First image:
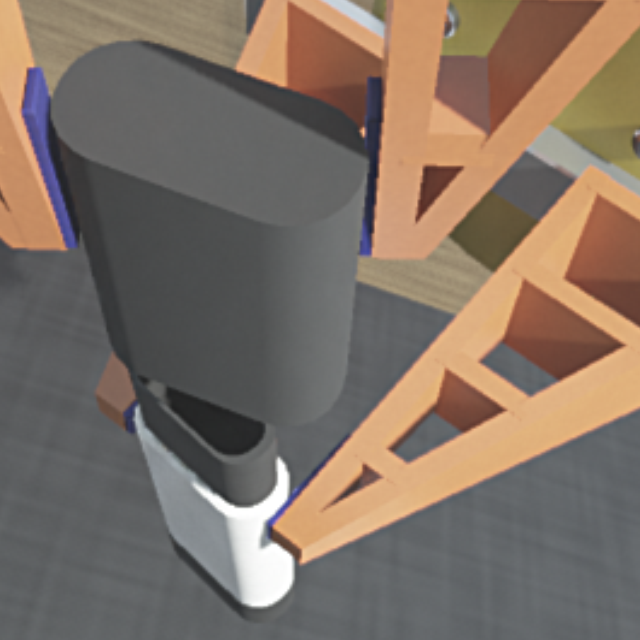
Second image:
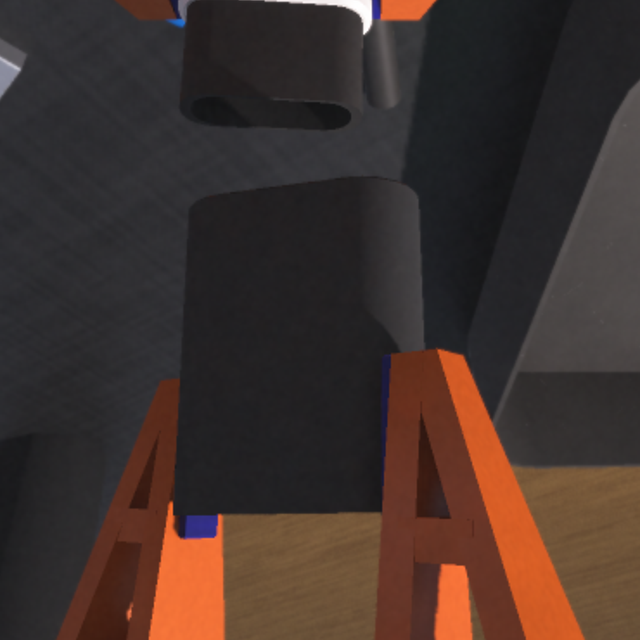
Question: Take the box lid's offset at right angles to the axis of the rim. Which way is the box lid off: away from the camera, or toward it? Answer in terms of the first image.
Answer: toward

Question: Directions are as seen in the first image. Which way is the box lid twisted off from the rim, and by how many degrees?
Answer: Counterclockwise, 23°

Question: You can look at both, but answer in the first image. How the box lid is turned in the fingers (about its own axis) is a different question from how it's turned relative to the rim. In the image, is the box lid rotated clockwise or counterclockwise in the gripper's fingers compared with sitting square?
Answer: clockwise

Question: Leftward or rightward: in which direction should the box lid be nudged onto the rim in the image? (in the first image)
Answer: Leftward

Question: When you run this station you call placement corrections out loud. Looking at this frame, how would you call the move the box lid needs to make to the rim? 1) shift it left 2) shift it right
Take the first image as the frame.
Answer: 1

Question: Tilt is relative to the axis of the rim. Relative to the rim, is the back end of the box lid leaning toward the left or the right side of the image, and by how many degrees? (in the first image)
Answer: Toward the right side, 2 degrees

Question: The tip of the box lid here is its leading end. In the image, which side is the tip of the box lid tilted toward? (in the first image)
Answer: Left

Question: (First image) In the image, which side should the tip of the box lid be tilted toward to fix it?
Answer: Right
